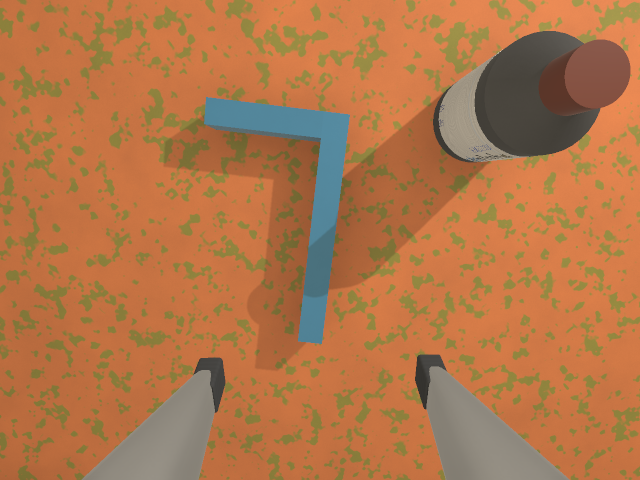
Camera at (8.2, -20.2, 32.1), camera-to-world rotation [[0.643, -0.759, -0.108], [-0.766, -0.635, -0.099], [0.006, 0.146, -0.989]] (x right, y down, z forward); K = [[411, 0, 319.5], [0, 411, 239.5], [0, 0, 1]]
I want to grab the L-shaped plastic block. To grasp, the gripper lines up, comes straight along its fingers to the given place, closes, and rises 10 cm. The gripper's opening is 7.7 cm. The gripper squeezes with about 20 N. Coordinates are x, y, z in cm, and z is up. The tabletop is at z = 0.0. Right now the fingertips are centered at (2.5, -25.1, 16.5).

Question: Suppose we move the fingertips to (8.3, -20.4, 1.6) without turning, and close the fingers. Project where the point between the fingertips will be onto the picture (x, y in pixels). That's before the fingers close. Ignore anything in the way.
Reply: (320, 180)

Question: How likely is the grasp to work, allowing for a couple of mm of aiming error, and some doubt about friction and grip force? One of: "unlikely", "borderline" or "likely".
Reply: likely

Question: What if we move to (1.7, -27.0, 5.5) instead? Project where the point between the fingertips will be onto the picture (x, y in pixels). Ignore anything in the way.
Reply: (333, 320)

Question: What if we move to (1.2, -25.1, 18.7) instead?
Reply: (297, 424)

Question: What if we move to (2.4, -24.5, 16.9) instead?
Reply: (306, 365)

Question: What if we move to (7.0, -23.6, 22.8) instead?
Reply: (393, 313)
